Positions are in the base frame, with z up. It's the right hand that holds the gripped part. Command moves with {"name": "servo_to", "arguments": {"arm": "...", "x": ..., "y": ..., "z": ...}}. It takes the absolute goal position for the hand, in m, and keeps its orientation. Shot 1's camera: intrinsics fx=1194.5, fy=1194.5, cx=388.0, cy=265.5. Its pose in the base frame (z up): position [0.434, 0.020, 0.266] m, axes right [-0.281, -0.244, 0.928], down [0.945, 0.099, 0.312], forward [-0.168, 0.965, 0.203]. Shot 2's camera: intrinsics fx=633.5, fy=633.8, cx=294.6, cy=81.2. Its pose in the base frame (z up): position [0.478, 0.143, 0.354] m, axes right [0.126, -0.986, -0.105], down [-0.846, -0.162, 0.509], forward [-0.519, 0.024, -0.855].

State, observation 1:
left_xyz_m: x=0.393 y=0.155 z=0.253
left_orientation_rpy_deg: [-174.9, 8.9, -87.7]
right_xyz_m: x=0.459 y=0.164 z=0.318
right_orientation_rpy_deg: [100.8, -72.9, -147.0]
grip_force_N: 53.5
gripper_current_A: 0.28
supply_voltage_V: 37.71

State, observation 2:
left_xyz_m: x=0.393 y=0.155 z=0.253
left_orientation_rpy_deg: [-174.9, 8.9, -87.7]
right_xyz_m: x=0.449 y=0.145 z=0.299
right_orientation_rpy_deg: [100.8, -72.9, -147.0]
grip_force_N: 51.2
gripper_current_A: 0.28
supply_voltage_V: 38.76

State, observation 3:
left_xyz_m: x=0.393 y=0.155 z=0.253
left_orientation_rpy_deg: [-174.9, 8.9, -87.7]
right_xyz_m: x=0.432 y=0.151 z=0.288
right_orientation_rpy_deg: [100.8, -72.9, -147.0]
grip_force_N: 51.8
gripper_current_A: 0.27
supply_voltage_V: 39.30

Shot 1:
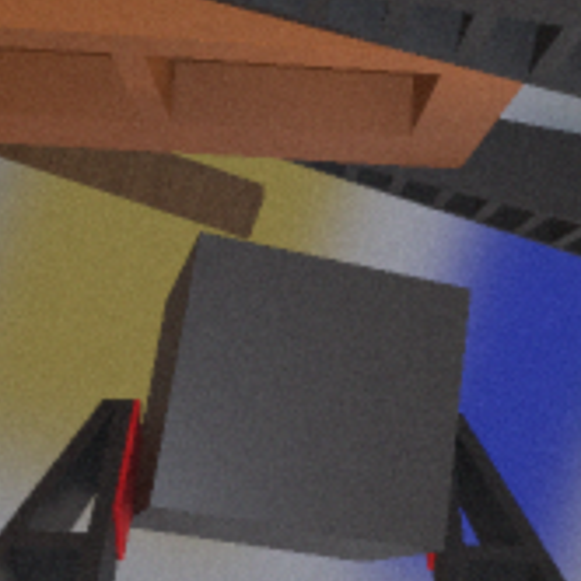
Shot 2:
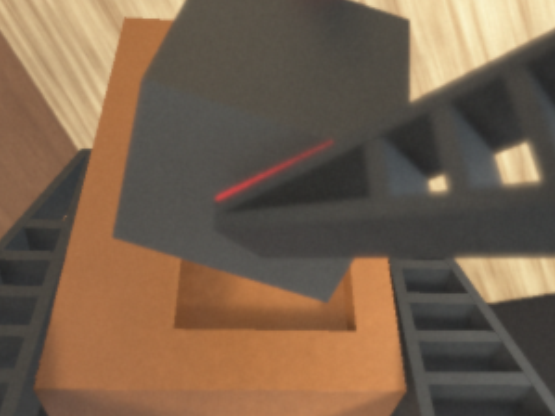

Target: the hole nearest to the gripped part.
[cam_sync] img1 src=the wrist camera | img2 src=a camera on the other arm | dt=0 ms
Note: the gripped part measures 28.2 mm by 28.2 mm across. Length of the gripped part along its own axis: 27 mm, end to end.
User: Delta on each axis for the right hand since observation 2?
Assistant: x=-0.017 y=0.006 z=-0.011
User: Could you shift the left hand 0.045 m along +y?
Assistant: {"name": "servo_to", "arguments": {"arm": "left", "x": 0.393, "y": 0.200, "z": 0.253}}
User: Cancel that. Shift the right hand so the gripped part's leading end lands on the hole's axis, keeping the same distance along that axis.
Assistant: {"name": "servo_to", "arguments": {"arm": "right", "x": 0.433, "y": 0.147, "z": 0.285}}
